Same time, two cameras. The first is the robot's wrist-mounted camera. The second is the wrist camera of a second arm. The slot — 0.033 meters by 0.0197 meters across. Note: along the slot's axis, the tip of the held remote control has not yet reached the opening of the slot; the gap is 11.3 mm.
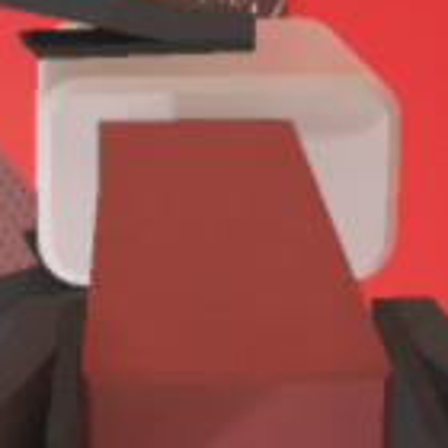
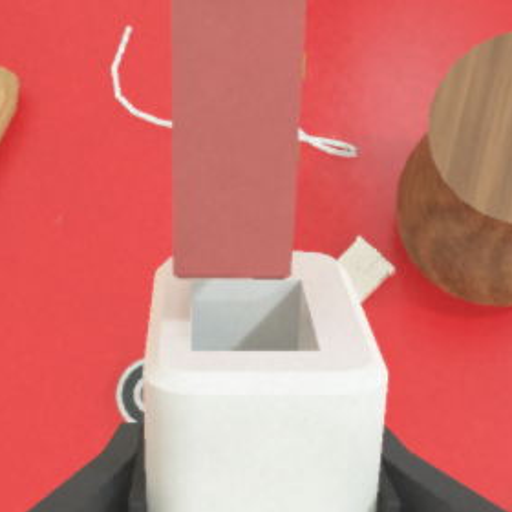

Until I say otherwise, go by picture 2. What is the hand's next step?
Tilt the held remote control's rear end 3 degrees farther from the camera, pivoting on its tip. Shift the held remote control 0.35 cm right. Then push it straight in.

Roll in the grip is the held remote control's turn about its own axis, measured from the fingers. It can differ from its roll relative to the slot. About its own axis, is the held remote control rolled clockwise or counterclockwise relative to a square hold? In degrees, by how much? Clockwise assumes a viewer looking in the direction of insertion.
0 degrees

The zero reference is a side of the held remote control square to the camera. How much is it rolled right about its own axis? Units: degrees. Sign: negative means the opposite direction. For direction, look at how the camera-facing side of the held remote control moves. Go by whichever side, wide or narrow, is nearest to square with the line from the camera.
2
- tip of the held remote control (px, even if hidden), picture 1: [197, 170]
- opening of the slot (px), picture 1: [194, 176]
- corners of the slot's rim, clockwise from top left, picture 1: [97, 120], [292, 117], [289, 230], [98, 233]
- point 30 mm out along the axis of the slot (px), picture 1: [209, 220]
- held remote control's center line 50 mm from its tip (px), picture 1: [208, 255]
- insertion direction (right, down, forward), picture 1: [-0.04, -0.30, 0.95]
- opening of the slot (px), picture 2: [249, 312]
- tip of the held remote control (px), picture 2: [229, 245]
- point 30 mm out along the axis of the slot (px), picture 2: [254, 123]
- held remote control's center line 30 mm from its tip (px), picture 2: [233, 45]
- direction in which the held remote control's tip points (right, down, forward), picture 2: [-0.01, 0.86, 0.50]
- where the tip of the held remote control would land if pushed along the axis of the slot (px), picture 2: [228, 313]
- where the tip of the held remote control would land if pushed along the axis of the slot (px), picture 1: [192, 155]
